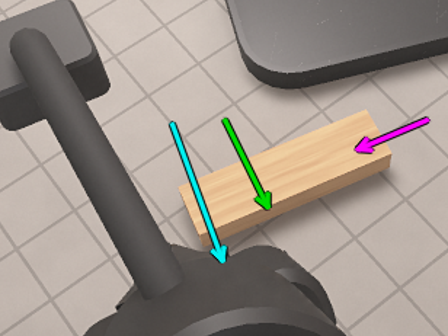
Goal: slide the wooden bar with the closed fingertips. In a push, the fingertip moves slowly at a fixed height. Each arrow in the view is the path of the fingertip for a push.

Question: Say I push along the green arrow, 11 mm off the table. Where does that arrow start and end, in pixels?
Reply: From (225, 120) to (267, 206)

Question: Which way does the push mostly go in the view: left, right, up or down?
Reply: down

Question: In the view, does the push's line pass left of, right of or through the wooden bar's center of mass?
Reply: Left of it

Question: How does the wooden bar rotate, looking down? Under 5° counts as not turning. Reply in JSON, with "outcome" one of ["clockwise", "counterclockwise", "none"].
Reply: {"outcome": "counterclockwise"}
